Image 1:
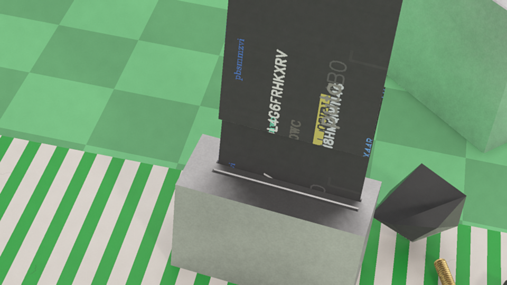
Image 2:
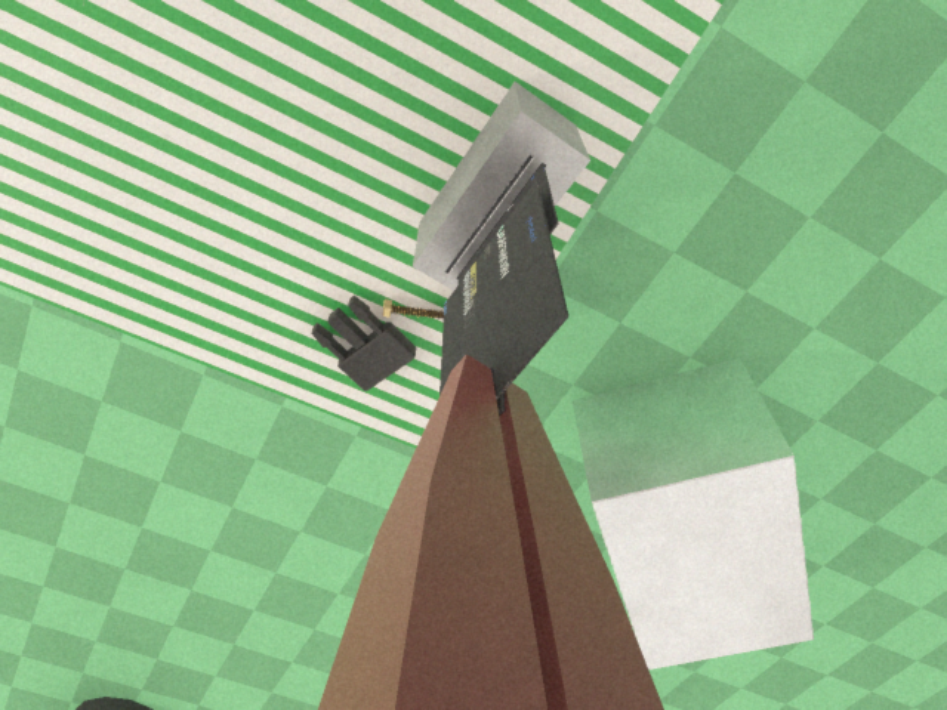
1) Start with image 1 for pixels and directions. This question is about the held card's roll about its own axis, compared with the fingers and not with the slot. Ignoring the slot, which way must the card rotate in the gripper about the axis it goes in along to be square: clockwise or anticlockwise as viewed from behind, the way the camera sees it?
clockwise
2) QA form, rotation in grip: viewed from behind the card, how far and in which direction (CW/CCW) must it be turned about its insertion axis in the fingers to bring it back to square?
3° CW
